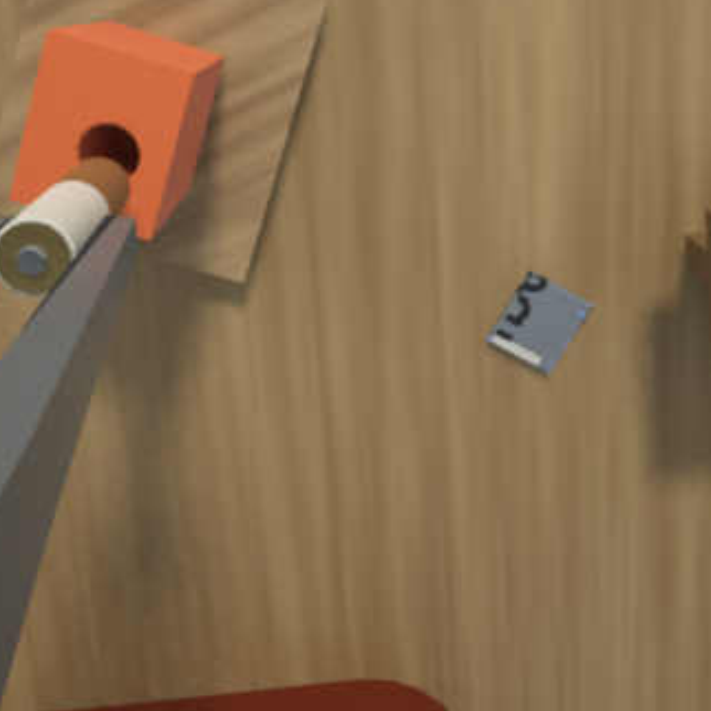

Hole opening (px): [108, 155]
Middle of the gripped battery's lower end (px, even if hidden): [100, 187]
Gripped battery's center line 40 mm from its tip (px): [41, 250]
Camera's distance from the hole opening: 17.0 cm
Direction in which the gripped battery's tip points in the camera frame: [-0.08, -0.23, 0.97]
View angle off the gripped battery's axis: 16.0 deg
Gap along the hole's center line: 8.8 mm
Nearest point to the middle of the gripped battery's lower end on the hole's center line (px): [95, 164]
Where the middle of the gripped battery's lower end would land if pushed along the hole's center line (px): [112, 176]

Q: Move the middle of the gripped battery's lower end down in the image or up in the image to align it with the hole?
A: Up

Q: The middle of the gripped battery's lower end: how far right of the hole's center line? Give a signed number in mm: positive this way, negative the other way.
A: 0.5

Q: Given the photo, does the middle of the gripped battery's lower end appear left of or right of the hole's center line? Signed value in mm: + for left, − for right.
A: -0.5

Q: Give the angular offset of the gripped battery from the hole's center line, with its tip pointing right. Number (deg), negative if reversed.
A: -3.7

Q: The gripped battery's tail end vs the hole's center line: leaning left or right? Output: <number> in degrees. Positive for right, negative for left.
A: 3.7
